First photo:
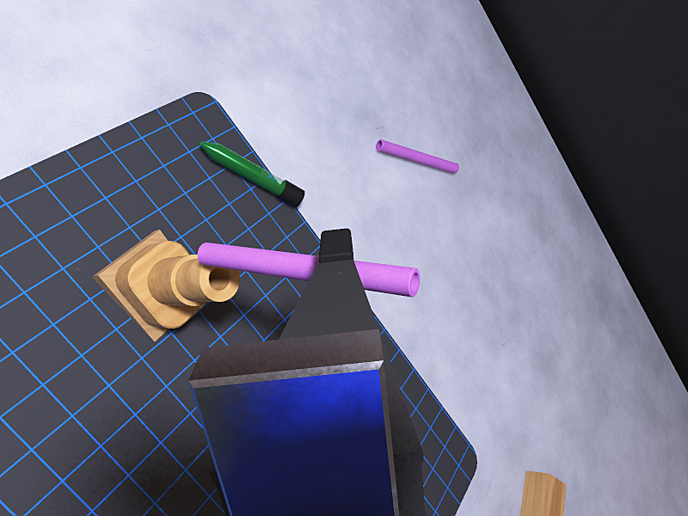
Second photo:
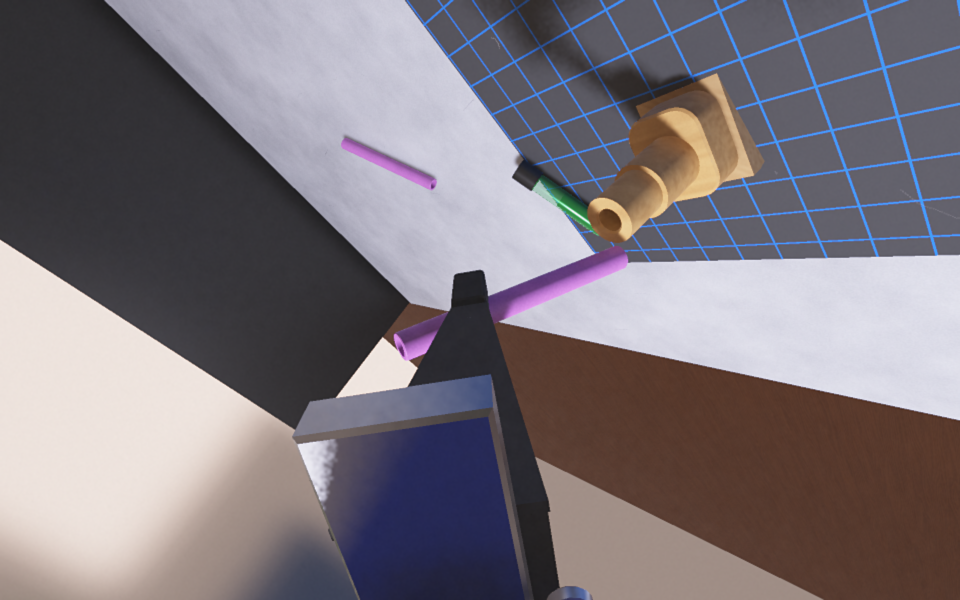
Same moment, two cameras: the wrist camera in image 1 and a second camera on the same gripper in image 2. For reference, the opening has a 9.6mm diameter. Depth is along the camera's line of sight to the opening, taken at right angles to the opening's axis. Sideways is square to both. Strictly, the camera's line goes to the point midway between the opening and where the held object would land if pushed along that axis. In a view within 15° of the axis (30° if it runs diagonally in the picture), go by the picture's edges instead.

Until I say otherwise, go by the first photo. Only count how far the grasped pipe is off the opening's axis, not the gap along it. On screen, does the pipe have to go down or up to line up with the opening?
Down
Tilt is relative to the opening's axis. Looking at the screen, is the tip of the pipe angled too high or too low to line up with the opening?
Too high
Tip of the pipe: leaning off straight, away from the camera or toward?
Toward
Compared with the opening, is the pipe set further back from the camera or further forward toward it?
Further forward
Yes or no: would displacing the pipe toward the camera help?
No
